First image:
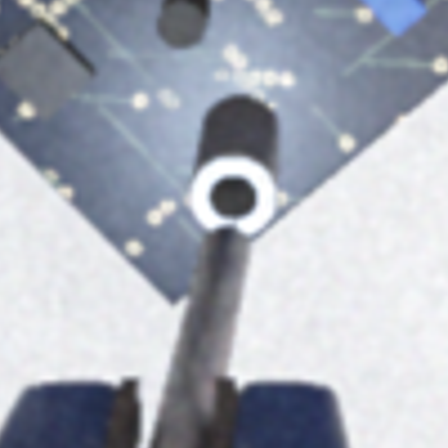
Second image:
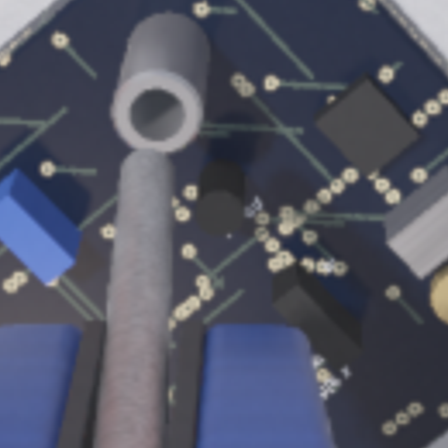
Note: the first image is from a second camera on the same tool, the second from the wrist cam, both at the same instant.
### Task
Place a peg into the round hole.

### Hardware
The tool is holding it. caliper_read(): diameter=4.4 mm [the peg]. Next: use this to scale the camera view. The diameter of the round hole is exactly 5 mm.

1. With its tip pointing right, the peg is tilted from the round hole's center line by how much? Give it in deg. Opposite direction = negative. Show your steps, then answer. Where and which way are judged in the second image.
Tip at [147, 173]
30 mm back along its center line: [134, 387]
If it were straight, that would be at [107, 388]
The difference has a component of 25.6 px right
At about 15.76 px/mm, that's 25.6 / 15.76 = 1.6 mm
Its back end leans asin(1.6 / 30) = 3° that way, so its tip points left
Answer: -3
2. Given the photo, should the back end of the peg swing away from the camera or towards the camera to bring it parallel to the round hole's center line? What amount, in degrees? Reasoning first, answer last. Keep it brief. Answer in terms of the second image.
If it were straight, the peg would be seen about 27° from end-on
It's seen about 26° from end-on
Its back end leans 27 - 26 = 1° towards the camera, so its tip points away from the camera
Answer: Away, 1°
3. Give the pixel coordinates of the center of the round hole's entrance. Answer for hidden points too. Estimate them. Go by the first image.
[233, 197]
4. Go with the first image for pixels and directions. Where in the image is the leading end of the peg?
[226, 247]
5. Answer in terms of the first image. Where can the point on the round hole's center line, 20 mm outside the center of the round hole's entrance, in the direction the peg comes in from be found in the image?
[220, 312]
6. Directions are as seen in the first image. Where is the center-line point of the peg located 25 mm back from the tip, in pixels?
[186, 423]
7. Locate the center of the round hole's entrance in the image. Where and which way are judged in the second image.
[157, 114]
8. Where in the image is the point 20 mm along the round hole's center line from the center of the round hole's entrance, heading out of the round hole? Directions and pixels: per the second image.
[136, 225]
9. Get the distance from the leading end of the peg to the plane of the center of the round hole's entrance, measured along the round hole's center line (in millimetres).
10.3 mm
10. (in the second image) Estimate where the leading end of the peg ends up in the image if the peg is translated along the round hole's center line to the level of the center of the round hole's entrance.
[157, 120]
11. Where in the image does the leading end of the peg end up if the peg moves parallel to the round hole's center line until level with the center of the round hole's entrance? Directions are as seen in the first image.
[233, 192]
